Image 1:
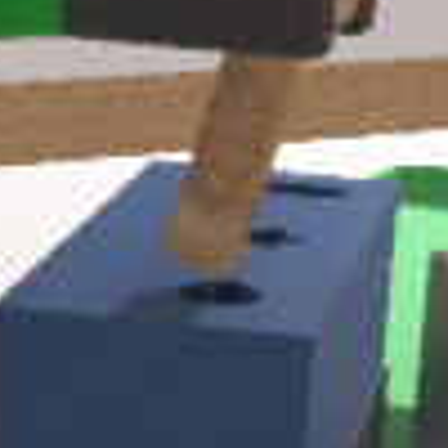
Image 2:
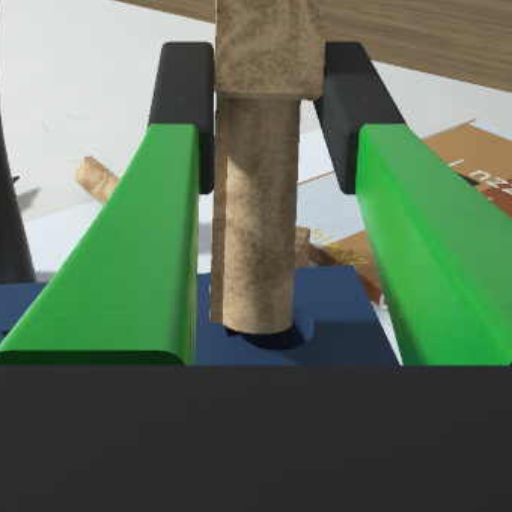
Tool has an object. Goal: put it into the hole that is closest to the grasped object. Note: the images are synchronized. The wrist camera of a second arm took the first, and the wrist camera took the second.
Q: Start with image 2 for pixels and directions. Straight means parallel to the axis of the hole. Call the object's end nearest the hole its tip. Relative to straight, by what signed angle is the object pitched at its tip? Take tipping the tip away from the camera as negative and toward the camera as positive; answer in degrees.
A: +16.4°
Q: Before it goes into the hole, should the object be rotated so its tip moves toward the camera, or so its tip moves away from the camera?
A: It should be rotated so its tip moves away from the camera.
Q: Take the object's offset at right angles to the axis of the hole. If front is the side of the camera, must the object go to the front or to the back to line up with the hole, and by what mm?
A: To the back, 4 mm.
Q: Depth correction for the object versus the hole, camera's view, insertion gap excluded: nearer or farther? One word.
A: farther
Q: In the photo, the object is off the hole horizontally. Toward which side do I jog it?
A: The right side
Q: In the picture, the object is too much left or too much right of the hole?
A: Too much left
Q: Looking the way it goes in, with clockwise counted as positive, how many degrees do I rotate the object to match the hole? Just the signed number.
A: -5.7
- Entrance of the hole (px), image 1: (218, 293)
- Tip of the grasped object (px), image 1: (199, 257)
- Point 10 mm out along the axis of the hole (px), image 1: (222, 221)
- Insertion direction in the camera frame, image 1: [-0.05, 0.89, 0.46]
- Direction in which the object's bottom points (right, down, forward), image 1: [-0.30, 0.79, 0.54]
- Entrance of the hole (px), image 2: (275, 324)
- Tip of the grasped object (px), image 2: (256, 320)
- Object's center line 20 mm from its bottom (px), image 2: (261, 193)
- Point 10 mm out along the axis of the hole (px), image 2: (277, 272)
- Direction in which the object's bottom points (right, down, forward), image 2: [-0.03, 1.00, 0.08]
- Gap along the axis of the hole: 4 mm
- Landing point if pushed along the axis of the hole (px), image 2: (256, 340)
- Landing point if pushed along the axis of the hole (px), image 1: (198, 285)
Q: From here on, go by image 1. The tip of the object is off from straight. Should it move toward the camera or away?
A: toward
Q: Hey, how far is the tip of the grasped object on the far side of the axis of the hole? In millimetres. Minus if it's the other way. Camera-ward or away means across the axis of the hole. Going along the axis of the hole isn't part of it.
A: 4
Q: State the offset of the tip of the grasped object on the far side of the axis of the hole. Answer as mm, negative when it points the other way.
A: 4
